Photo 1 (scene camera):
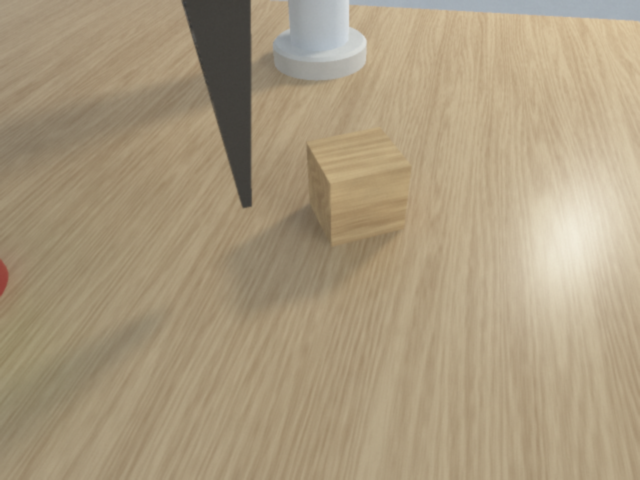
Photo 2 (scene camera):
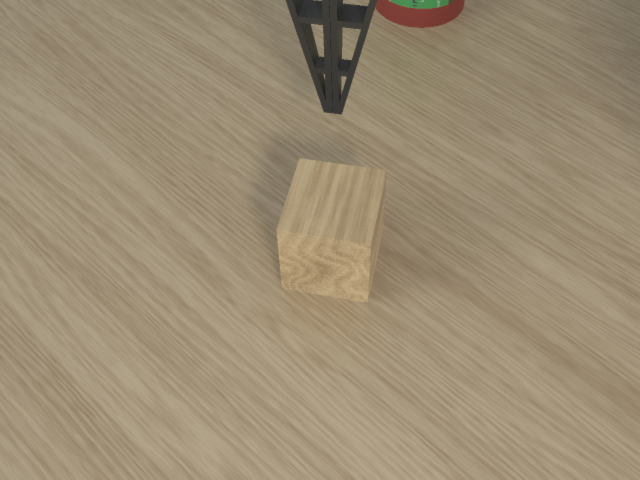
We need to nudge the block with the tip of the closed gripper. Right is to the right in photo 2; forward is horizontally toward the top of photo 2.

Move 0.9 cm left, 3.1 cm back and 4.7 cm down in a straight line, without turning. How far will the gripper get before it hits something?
About 4.9 cm
